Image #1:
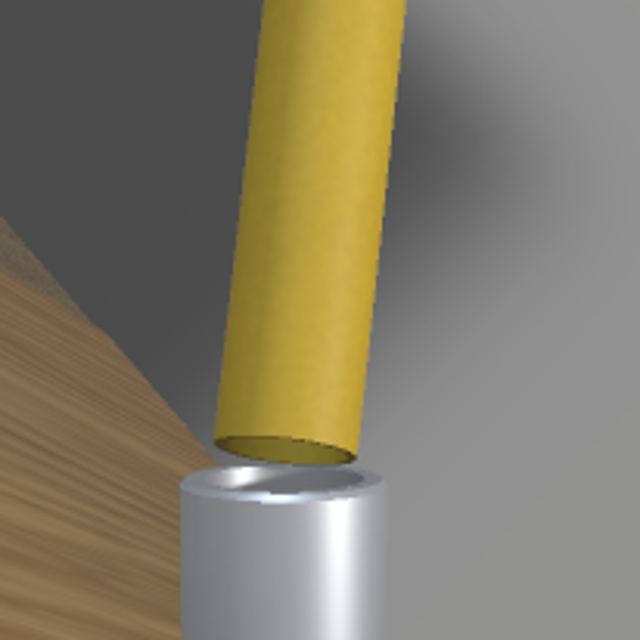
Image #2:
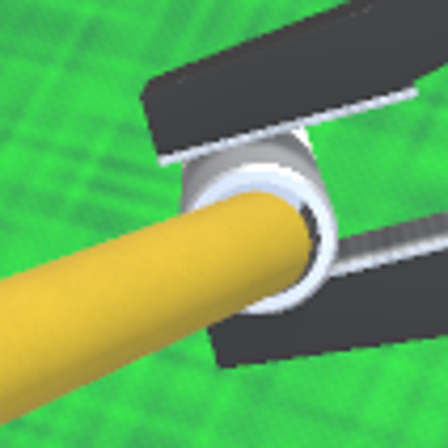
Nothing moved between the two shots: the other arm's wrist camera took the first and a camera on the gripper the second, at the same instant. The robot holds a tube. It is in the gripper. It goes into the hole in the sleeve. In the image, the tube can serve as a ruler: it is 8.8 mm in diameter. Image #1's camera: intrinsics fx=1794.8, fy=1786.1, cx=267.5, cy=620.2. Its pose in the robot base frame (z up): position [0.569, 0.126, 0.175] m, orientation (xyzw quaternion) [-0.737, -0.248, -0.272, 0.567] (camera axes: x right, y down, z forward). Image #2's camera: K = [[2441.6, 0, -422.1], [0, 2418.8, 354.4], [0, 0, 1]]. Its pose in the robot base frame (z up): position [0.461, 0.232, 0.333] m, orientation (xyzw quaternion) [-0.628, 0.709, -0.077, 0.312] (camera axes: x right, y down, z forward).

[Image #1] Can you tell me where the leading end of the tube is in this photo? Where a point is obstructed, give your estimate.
(284, 451)

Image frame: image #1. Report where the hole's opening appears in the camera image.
(283, 477)

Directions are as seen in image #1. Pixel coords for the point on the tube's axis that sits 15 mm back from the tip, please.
(311, 213)

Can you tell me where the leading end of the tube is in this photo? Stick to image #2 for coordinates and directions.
(256, 243)

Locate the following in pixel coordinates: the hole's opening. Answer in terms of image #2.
(258, 240)

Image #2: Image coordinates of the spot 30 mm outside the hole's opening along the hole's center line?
(267, 310)

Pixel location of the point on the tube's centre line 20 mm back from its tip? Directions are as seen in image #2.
(169, 280)

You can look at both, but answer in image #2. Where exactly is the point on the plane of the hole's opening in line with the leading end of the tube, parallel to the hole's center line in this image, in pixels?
(256, 240)

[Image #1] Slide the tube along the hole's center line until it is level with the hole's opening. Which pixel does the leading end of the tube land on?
(284, 477)

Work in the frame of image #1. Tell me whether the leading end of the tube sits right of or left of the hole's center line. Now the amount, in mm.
0 mm

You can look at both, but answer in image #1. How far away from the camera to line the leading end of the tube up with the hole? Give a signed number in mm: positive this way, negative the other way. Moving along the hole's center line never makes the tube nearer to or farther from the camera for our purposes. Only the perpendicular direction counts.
0

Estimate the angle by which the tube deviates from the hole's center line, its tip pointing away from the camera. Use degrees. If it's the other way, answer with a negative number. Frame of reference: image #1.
-19

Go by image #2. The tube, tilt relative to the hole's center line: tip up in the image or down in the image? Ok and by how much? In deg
0°
